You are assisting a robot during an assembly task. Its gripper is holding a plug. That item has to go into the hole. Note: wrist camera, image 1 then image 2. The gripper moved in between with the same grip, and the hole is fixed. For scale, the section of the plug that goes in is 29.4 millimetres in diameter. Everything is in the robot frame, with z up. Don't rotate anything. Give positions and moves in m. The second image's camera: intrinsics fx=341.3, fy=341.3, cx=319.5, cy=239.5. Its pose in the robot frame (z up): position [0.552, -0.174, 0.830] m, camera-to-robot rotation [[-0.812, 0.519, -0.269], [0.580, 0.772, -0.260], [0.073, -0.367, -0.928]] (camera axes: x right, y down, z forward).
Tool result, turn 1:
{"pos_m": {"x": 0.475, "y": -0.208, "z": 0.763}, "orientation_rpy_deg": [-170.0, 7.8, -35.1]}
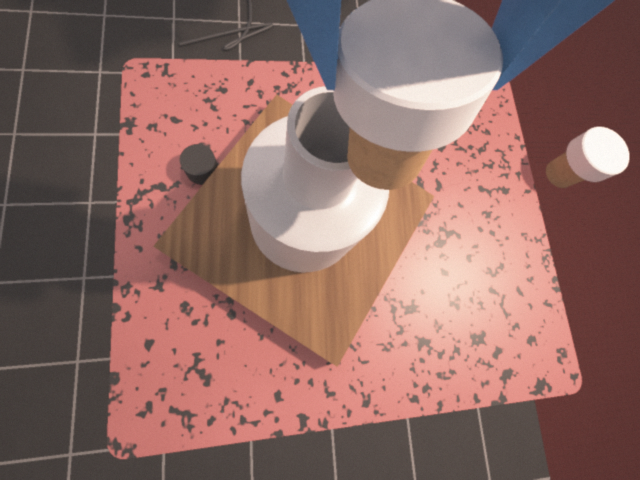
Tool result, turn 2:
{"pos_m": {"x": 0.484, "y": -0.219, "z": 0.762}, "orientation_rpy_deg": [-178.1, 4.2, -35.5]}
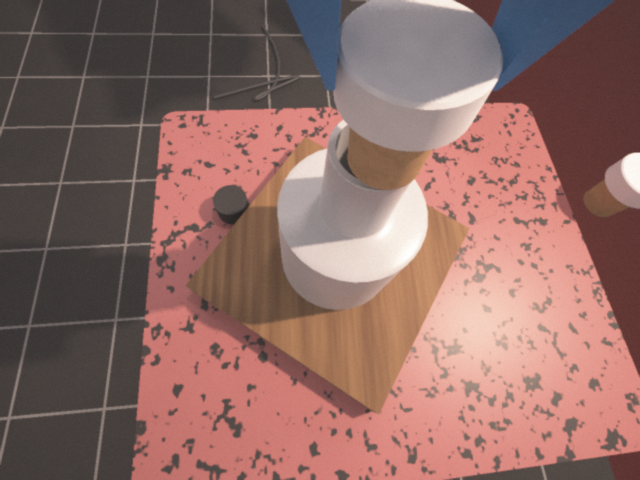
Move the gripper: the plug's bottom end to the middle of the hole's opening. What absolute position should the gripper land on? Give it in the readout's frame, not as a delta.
{"x": 0.483, "y": -0.225, "z": 0.760}
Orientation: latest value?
[-178.1, 4.2, -35.5]
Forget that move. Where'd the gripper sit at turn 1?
{"x": 0.475, "y": -0.208, "z": 0.763}
